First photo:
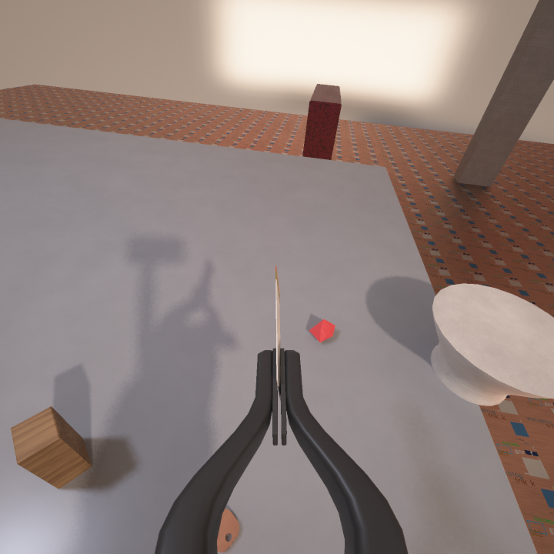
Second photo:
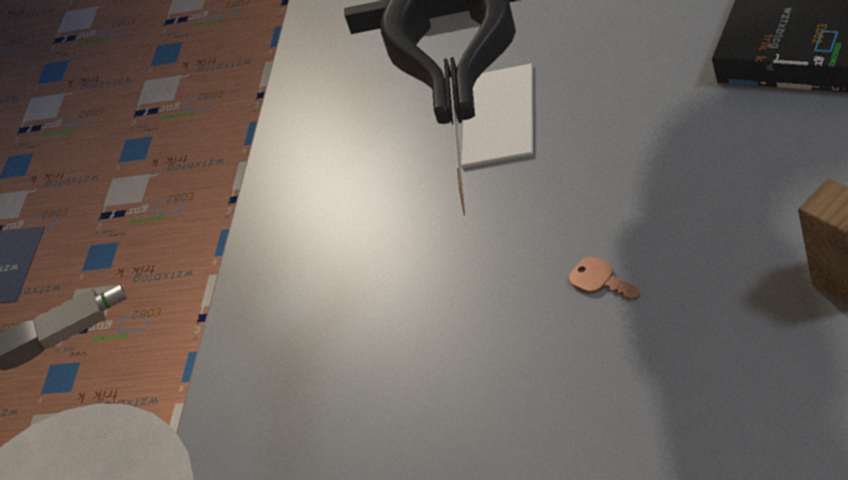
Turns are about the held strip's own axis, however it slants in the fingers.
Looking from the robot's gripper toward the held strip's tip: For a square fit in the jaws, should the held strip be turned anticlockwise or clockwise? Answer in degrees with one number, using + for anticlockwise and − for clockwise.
-5

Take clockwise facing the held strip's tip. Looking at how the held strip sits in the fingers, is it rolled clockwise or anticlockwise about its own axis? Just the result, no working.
Clockwise

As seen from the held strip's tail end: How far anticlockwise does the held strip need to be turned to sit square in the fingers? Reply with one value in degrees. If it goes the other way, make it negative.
-5
